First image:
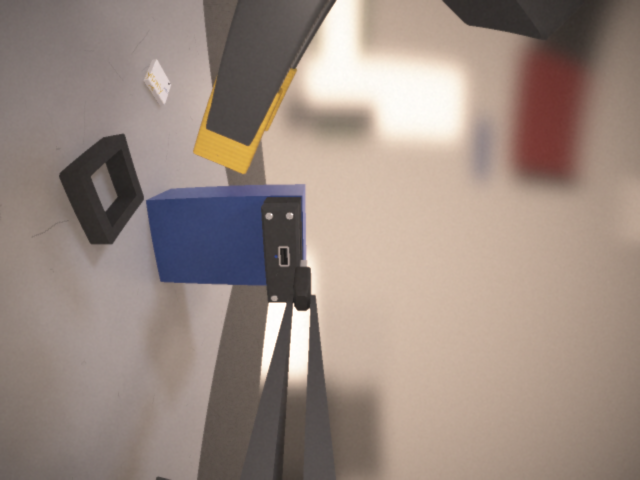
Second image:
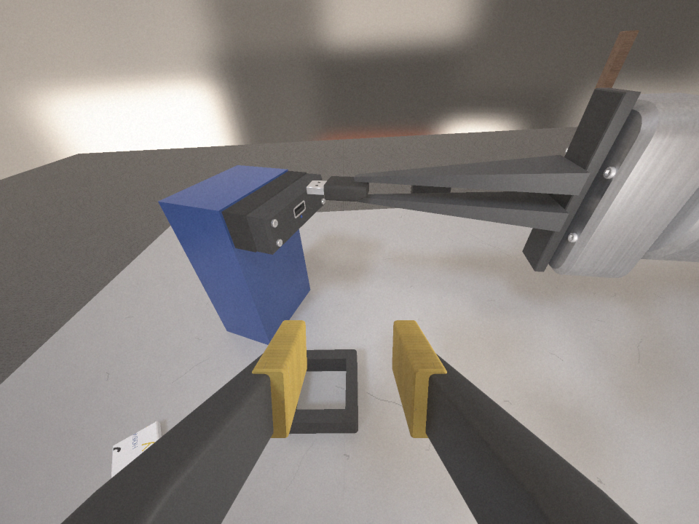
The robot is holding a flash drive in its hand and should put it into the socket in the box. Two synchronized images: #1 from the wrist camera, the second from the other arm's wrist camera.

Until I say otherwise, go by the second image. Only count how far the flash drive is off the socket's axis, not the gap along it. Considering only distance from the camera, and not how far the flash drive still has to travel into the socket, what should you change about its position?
Move it farther from the camera
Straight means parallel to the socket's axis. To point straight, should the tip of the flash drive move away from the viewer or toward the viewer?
away
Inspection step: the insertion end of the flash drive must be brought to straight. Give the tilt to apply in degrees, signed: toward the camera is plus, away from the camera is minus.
-7°
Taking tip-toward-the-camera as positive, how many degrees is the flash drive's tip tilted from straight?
7 degrees
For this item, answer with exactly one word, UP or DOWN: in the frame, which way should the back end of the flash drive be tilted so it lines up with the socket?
DOWN
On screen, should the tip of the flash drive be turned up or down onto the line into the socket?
up
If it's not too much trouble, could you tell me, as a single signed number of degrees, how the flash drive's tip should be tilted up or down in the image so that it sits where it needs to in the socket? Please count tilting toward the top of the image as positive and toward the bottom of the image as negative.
+4°
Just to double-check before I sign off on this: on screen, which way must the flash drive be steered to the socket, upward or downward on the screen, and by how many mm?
Downward, 15 mm
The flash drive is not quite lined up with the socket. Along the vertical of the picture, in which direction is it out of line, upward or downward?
Upward
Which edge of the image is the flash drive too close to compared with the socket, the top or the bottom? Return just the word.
top
